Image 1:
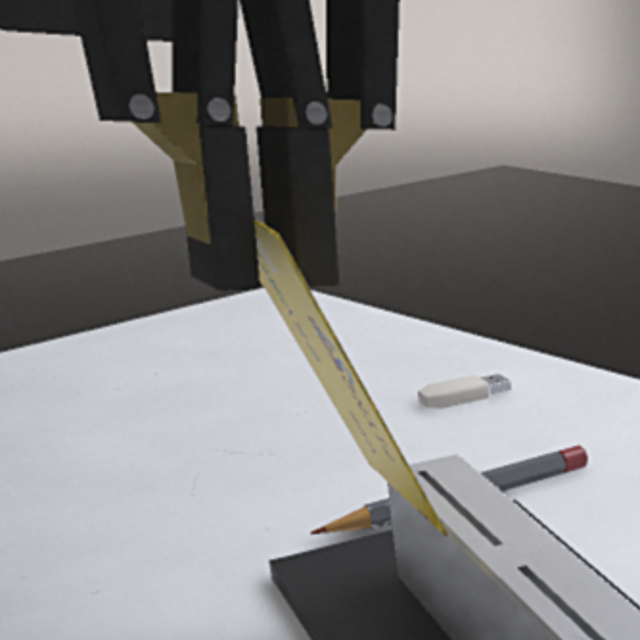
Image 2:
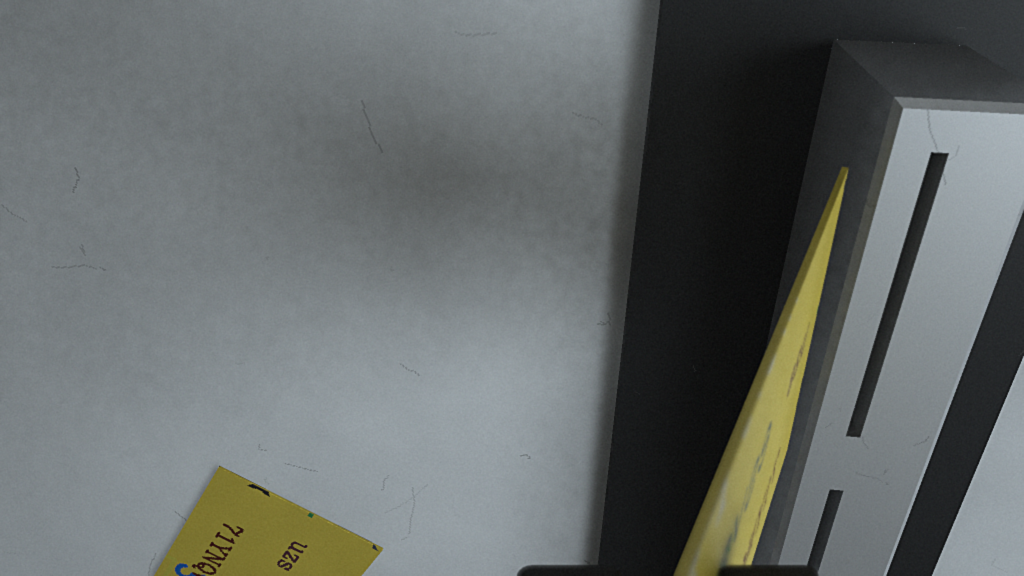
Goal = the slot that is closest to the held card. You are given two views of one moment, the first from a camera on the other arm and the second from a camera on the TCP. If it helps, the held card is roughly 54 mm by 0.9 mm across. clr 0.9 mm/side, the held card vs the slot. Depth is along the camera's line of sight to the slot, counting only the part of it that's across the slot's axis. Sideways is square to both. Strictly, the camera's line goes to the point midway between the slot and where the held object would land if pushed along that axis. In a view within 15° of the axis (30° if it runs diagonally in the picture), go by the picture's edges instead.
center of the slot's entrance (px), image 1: [457, 505]
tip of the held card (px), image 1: [406, 497]
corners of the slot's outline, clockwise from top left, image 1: [416, 472], [425, 470], [503, 544], [494, 546]
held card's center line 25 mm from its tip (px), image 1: [364, 425]
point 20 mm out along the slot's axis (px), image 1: [451, 440]
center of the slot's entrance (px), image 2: [892, 309]
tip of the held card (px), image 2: [812, 322]
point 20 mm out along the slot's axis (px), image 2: [933, 380]
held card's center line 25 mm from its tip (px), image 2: [782, 408]
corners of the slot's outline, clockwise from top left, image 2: [931, 152], [949, 153], [860, 437], [845, 436]
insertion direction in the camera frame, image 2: [0.10, -0.50, 0.86]
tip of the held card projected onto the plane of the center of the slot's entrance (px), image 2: [803, 303]
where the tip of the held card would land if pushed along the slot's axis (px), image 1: [408, 517]
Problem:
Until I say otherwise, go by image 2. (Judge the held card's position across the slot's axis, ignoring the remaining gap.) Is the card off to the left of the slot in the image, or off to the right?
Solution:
It's off to the left.
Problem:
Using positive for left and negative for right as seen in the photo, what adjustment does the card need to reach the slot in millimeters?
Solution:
-12.0 mm
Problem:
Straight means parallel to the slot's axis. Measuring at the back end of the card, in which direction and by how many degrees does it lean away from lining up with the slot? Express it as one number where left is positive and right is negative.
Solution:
+18°
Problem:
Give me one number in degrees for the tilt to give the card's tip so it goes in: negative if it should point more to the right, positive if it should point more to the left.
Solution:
+18°
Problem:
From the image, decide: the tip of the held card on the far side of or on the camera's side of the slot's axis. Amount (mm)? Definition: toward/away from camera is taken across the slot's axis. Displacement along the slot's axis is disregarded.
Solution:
8.1 mm to the camera's side
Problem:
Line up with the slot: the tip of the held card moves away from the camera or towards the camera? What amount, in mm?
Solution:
8.1 mm away
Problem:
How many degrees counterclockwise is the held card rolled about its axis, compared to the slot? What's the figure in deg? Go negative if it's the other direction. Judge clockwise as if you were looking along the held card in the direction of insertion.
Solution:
2
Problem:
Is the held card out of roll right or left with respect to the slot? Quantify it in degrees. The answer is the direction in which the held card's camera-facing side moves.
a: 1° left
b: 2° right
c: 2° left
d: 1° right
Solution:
c
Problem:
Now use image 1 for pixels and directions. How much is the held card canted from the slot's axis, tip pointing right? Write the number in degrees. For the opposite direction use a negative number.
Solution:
20
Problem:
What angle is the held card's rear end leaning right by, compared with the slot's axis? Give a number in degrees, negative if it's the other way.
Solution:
-20
